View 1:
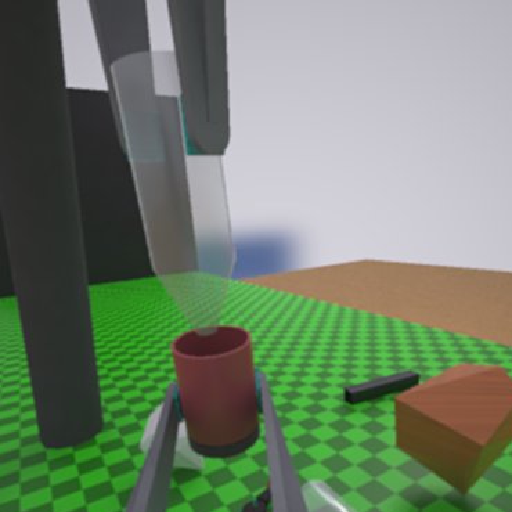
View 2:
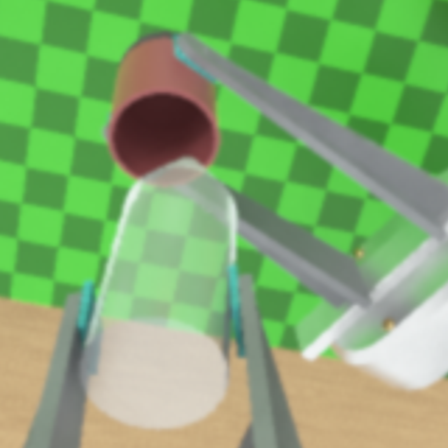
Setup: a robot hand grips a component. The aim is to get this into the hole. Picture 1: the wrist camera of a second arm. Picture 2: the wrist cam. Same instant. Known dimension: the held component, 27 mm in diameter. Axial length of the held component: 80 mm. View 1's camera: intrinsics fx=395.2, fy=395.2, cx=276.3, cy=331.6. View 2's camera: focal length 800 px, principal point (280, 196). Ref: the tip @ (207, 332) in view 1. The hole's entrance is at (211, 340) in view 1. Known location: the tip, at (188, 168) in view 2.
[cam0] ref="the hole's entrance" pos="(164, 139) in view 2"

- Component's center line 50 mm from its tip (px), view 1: (180, 180)
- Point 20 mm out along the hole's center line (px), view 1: (204, 289)
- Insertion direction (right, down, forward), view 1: [0.06, 0.92, 0.39]
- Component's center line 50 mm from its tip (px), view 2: (170, 278)
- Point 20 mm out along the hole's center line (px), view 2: (162, 175)
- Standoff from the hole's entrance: 6.8 mm
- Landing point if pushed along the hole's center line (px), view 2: (188, 156)
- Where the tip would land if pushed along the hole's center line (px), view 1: (209, 349)

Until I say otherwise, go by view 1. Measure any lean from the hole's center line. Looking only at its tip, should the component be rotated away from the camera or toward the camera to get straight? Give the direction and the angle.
Away from the camera, 4.7°

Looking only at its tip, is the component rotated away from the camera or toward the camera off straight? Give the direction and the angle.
Toward the camera, 4.7°

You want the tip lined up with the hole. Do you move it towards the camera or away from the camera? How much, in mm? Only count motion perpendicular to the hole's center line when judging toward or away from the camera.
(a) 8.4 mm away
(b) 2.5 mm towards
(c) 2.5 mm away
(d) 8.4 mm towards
a

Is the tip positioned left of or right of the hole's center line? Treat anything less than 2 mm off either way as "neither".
neither

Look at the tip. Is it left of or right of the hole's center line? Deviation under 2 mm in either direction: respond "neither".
neither

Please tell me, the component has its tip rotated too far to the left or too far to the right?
Too far to the right.

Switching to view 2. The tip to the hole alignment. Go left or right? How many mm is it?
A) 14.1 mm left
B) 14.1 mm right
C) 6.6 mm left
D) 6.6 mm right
C

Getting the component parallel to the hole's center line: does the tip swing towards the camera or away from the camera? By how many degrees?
Towards, 1.1°

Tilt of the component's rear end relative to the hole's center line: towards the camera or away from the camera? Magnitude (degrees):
Towards, 1.1°
